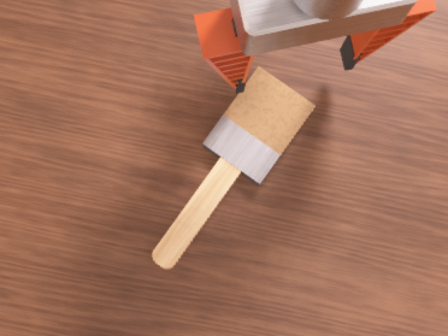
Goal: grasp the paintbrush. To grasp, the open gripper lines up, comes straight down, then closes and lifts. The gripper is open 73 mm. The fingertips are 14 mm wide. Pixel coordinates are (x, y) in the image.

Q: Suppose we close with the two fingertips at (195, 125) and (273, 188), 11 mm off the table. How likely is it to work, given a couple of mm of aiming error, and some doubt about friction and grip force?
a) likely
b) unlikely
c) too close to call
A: c
